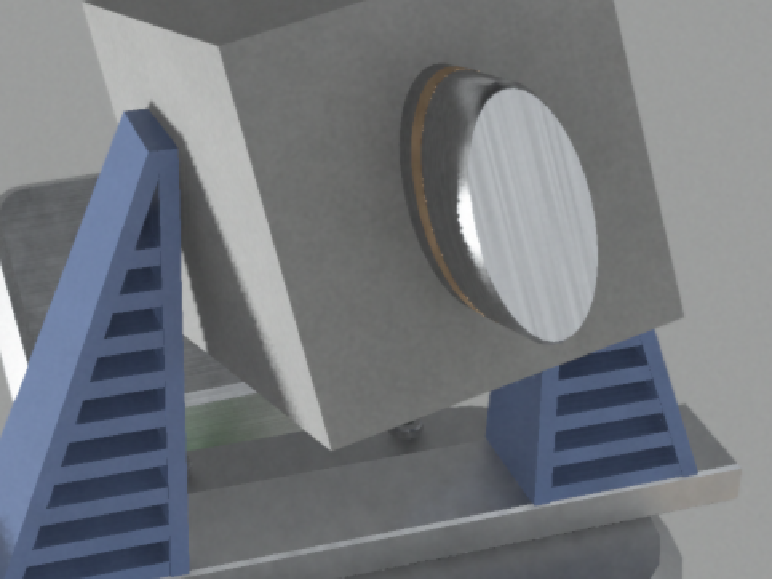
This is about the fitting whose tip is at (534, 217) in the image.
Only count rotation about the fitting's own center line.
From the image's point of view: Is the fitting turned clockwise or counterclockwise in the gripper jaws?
Counterclockwise

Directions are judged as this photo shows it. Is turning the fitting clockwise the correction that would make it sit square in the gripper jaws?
Yes

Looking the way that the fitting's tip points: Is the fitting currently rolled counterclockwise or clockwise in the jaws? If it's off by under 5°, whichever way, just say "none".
Clockwise
